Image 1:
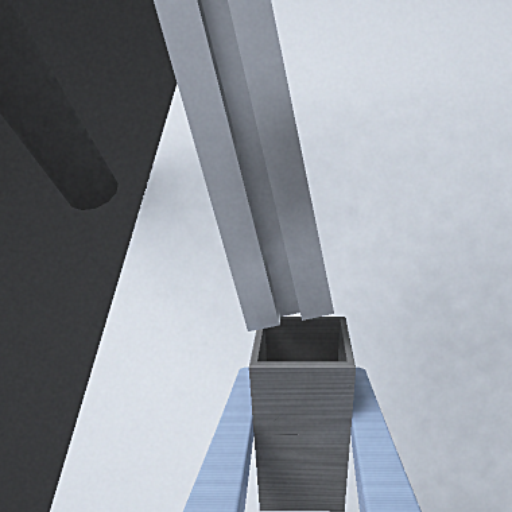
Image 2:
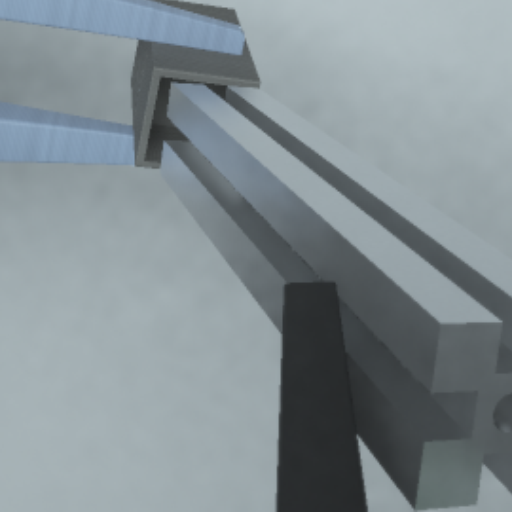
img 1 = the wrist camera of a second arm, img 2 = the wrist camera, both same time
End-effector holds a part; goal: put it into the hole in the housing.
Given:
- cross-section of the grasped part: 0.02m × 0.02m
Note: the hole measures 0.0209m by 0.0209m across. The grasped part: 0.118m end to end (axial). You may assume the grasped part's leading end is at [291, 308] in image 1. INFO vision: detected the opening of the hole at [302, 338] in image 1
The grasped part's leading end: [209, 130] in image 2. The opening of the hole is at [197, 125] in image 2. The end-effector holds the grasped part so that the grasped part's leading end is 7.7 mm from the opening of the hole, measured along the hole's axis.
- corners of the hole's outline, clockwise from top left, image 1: [264, 319], [340, 319], [347, 362], [257, 361]
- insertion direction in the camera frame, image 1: [0.01, 0.88, 0.48]
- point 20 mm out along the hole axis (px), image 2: [205, 167]
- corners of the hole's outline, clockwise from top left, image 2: [160, 76], [251, 89], [233, 171], [144, 161]
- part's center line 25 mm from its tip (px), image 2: [244, 162]
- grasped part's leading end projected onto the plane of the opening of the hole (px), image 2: [206, 115]
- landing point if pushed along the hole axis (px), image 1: [291, 335]
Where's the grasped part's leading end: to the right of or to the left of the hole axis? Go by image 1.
left
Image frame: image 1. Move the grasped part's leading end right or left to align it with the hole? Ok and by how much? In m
0.0027 m right
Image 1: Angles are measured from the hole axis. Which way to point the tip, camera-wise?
Away from the camera.
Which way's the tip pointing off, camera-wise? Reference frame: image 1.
Toward the camera.
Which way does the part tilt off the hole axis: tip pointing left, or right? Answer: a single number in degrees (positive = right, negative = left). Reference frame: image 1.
12
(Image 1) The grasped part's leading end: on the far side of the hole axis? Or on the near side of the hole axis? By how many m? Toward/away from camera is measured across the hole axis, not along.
0.0015 m to the far side
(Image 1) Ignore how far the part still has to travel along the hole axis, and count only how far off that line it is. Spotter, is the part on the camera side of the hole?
No
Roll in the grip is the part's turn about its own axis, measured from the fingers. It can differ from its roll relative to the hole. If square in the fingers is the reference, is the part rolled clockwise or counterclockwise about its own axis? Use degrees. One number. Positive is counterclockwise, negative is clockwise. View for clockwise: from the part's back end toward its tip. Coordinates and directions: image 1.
-10
